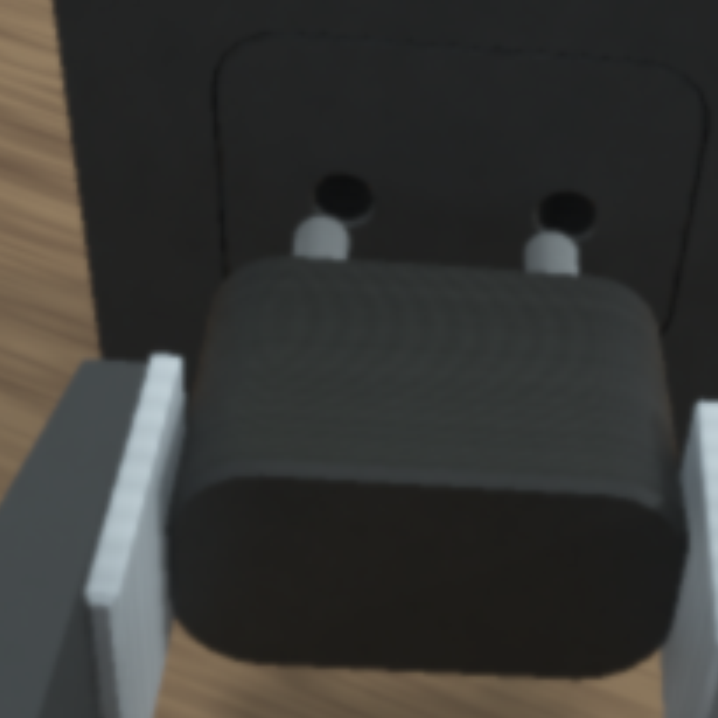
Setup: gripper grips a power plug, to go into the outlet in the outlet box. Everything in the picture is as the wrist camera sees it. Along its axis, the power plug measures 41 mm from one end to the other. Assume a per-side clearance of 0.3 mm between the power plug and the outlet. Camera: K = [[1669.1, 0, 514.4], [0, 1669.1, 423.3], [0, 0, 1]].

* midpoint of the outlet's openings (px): (455, 209)
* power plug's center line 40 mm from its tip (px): (427, 576)
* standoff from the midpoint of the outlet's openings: 4 mm
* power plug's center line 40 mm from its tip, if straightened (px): (401, 624)
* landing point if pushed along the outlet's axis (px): (439, 215)
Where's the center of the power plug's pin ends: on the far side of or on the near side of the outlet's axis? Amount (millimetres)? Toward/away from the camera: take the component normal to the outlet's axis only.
far side, 1 mm
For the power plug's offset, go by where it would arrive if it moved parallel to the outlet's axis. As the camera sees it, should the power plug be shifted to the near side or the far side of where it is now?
the near side
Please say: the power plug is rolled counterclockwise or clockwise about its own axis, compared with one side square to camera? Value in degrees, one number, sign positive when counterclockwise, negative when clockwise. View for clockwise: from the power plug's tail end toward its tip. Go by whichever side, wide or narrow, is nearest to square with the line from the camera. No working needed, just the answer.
-2
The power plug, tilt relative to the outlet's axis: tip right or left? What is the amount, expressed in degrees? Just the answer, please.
left, 2°
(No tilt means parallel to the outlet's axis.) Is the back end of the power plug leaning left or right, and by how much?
Right, 2°
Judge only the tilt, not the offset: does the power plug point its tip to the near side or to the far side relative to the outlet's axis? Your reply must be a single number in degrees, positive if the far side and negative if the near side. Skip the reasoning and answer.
7
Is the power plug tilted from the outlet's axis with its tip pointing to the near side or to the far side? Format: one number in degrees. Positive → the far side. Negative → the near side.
7
